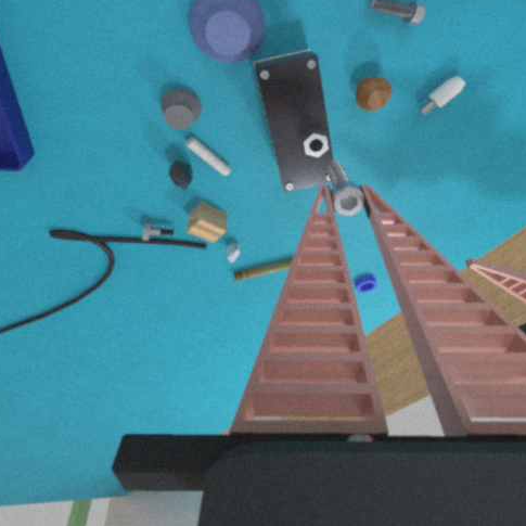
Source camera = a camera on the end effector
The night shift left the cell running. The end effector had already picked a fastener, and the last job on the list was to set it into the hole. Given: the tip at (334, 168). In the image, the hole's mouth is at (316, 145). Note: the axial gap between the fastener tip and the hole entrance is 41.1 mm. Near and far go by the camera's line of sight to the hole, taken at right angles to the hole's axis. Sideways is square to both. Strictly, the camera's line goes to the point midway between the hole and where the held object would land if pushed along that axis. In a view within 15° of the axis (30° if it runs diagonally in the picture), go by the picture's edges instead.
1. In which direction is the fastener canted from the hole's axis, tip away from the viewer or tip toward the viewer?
away
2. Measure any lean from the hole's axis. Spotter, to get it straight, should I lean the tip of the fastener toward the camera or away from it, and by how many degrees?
Toward the camera, 6°
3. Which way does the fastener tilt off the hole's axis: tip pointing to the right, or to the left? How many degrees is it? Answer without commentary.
right, 3°
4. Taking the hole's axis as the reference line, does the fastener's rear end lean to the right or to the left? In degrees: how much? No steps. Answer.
left, 3°
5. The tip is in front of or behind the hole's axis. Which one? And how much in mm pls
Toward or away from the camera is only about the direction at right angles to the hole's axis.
in front, 0.5 mm
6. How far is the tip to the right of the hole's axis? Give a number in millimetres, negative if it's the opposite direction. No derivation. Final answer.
3.3
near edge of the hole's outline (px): (312, 139)
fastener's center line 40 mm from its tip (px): (348, 201)
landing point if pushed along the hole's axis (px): (319, 142)
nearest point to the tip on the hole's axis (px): (329, 171)
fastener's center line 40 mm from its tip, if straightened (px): (356, 205)
